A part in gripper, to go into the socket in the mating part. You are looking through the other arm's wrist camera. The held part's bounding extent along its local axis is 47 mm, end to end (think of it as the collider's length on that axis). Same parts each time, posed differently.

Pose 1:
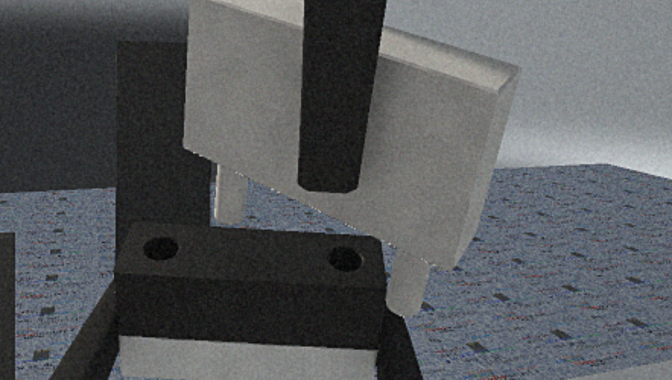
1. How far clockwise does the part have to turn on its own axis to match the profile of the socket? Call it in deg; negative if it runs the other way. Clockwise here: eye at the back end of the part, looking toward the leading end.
-31

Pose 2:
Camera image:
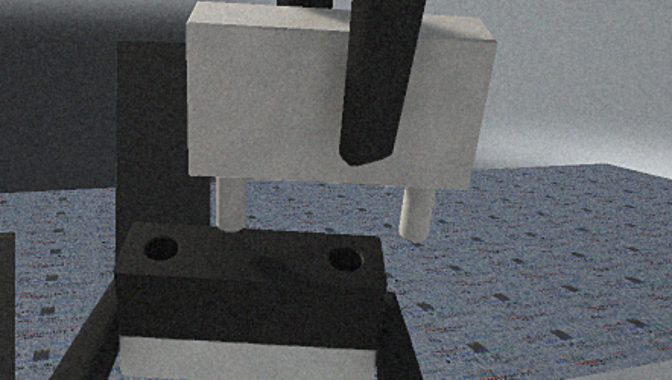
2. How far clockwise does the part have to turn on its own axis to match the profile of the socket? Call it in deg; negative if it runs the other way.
1

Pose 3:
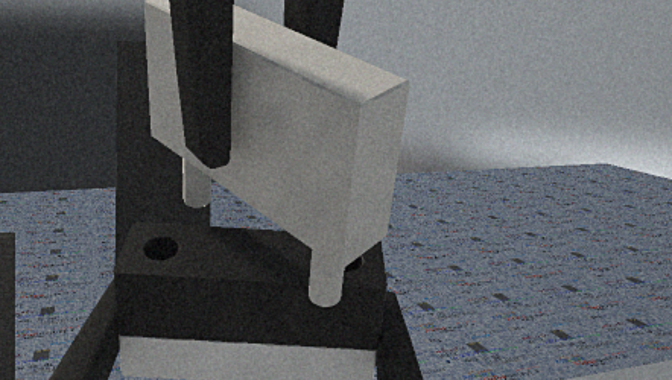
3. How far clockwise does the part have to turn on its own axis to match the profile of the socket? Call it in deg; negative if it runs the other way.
-43

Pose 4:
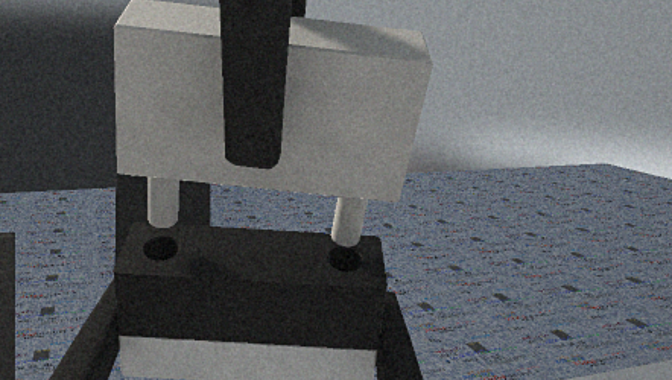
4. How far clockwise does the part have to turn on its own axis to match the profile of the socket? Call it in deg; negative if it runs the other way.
1

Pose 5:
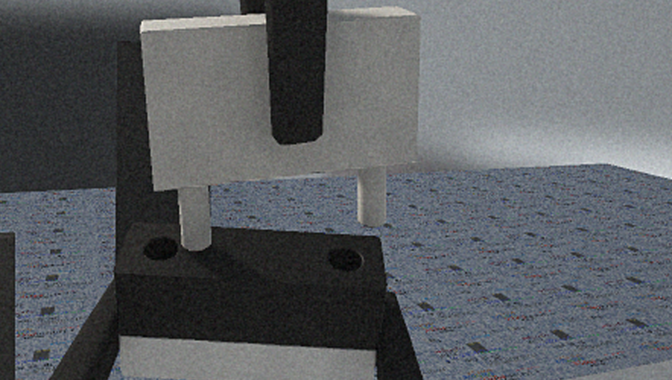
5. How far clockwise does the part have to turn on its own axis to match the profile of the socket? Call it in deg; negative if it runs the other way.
14
